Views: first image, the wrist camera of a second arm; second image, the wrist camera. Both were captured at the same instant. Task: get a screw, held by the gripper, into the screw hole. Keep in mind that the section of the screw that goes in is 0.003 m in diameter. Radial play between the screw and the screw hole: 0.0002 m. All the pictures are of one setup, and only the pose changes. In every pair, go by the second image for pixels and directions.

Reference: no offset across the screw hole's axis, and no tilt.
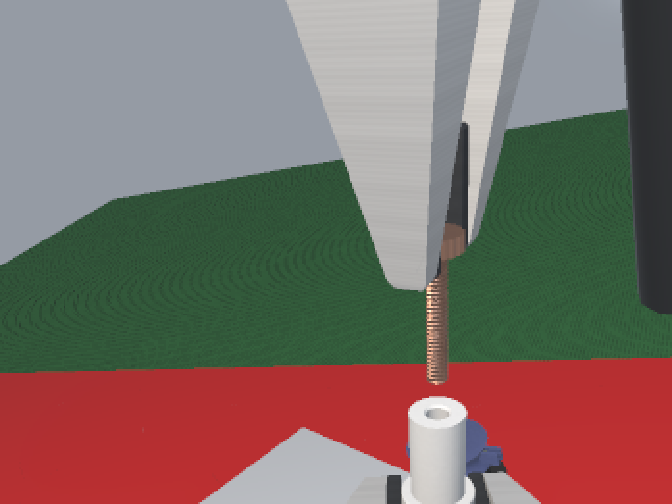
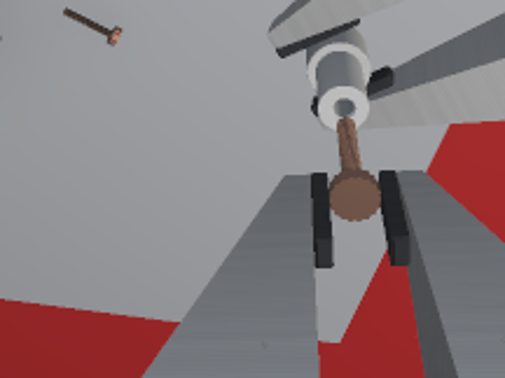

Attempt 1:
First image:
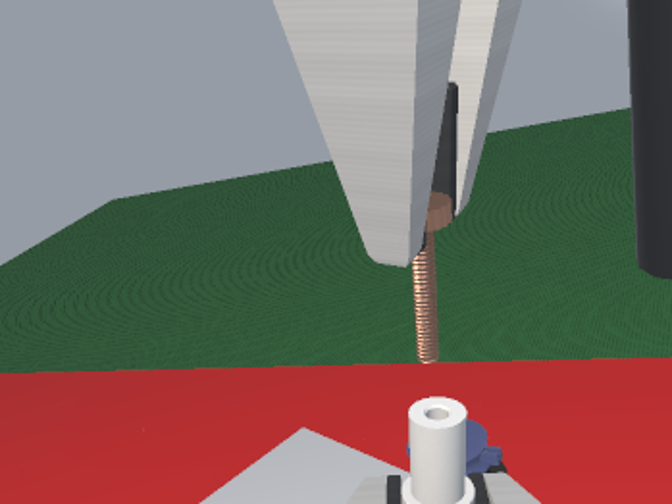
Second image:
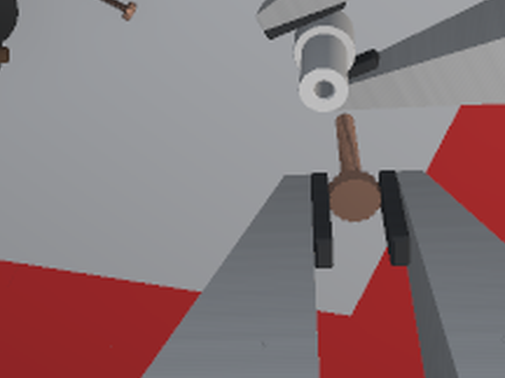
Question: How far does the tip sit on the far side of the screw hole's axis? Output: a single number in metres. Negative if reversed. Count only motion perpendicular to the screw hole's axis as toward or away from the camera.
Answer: 0.000

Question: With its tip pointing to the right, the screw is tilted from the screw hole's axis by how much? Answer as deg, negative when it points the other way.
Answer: -3
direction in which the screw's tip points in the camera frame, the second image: [0.03, -0.45, 0.89]

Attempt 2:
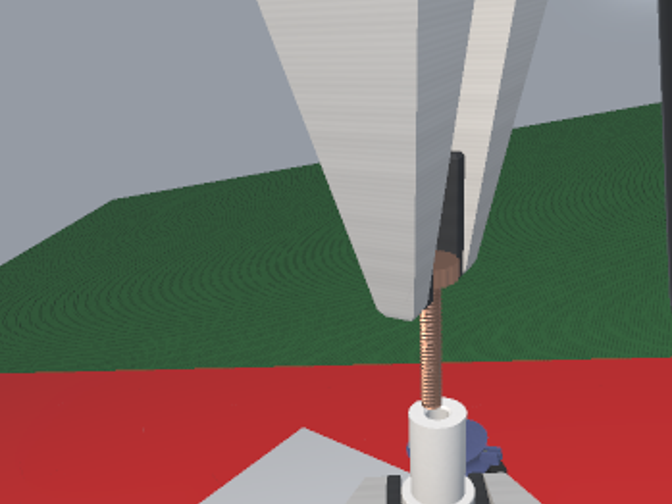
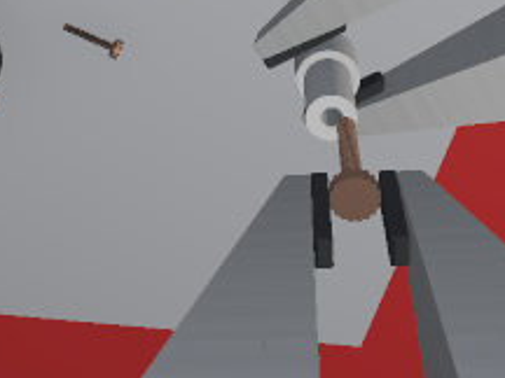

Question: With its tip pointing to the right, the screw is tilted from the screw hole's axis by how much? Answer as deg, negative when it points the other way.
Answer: 0
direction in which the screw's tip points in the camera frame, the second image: [0.04, -0.42, 0.91]

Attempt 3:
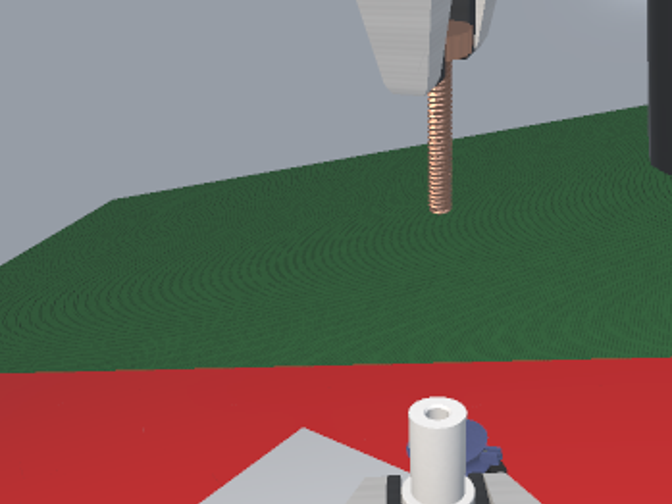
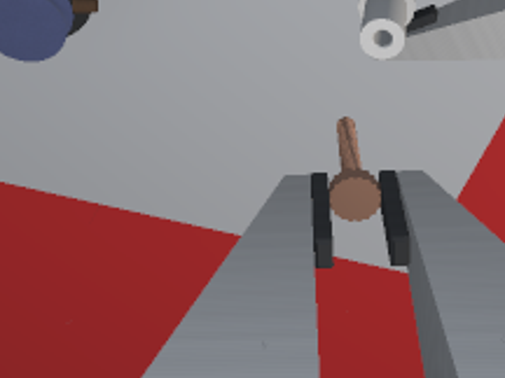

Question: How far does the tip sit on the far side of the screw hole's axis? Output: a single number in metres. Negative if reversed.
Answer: 0.002

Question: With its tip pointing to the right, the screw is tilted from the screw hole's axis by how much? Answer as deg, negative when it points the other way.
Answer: -8
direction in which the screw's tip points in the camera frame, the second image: [0.04, -0.42, 0.91]

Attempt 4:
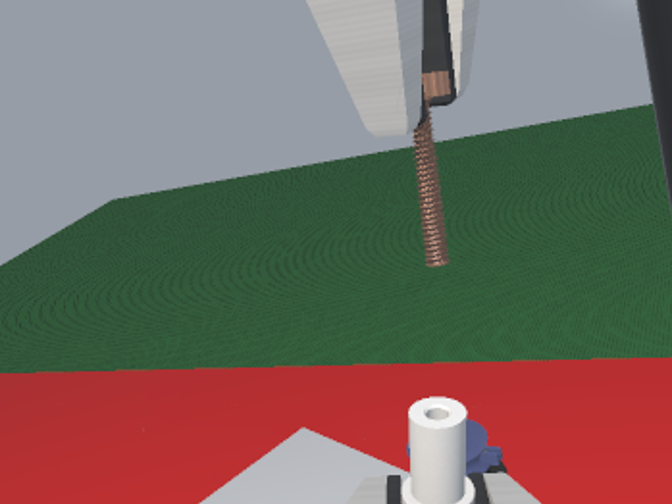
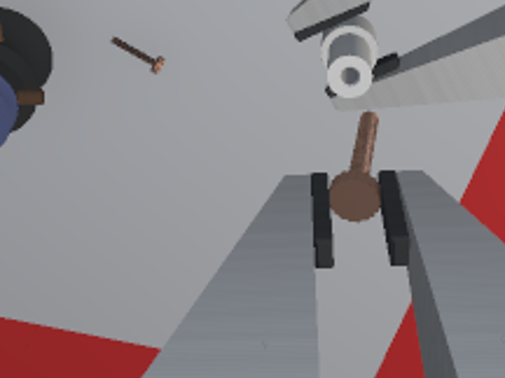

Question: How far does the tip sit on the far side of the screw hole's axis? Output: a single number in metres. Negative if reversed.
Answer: -0.001

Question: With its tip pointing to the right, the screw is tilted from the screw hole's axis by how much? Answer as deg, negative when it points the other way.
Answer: 7
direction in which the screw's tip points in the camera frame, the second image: [0.22, -0.47, 0.85]

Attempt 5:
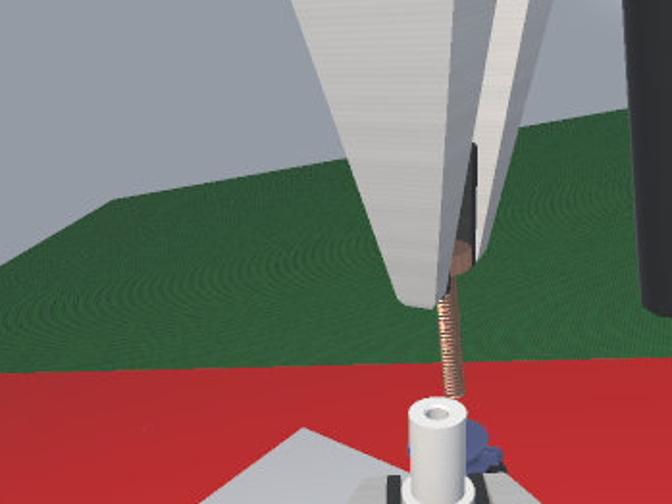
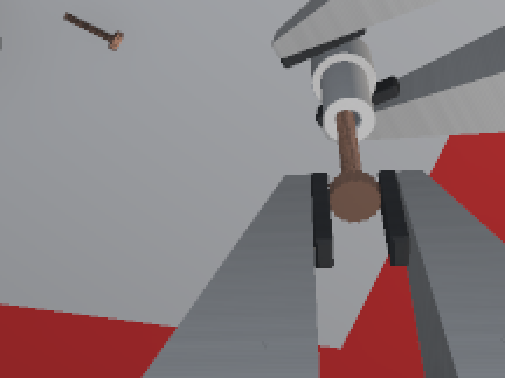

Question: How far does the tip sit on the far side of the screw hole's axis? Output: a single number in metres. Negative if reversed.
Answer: -0.002
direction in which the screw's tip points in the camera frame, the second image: [0.03, -0.49, 0.87]
